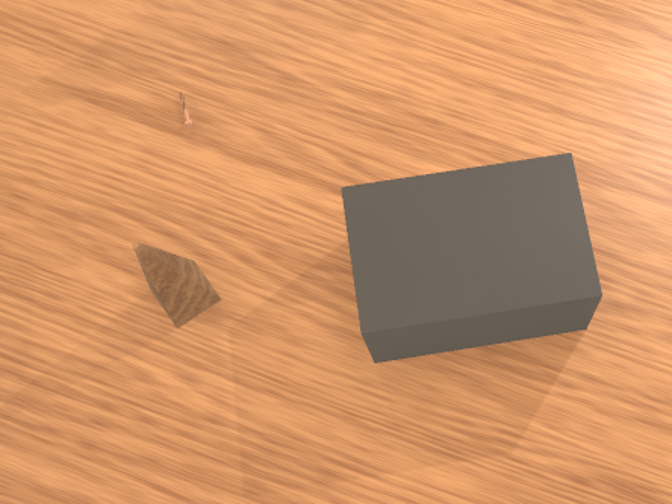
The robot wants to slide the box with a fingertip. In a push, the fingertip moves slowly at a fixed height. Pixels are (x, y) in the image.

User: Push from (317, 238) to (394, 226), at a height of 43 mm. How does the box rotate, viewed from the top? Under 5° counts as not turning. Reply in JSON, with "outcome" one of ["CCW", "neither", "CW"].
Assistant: {"outcome": "CW"}
